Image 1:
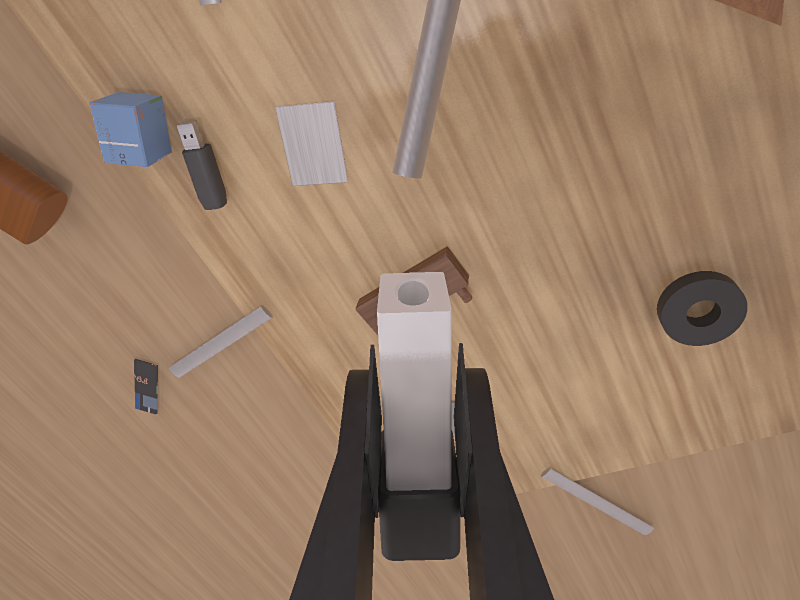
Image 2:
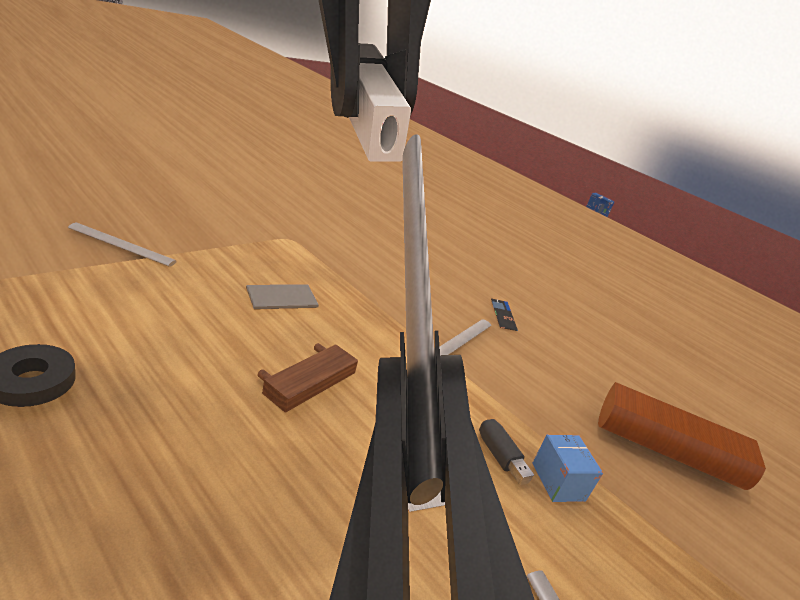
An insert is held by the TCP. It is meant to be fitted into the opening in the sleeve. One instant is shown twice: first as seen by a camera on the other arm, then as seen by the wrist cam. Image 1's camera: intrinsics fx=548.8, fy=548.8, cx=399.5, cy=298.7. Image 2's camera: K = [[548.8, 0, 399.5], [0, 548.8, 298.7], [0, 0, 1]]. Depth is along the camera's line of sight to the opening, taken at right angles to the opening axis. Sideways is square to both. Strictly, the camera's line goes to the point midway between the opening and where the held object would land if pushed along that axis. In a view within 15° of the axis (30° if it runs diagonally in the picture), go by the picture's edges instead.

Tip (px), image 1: [407, 174]
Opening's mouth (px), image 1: [413, 290]
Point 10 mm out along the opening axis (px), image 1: [411, 226]
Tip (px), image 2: [411, 151]
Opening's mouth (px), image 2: [389, 134]
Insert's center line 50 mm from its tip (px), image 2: [417, 300]
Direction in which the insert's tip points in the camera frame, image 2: [-0.01, -0.74, 0.67]
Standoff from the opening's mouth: 18.1 mm
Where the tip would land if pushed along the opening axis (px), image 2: [392, 118]
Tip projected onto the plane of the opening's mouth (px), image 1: [411, 302]
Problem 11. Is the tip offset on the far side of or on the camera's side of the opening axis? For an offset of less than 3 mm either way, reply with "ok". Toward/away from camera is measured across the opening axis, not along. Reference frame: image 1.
Camera's side
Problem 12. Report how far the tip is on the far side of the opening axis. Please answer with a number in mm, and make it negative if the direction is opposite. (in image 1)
-4.6
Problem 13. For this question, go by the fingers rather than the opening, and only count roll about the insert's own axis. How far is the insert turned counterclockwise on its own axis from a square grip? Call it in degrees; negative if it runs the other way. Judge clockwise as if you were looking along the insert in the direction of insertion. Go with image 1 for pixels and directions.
-19
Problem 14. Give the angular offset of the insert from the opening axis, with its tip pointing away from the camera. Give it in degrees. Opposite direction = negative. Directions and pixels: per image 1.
-6
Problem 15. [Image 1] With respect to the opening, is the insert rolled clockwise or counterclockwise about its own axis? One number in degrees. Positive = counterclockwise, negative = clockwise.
-7
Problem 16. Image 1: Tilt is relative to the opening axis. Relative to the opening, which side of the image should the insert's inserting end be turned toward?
Right
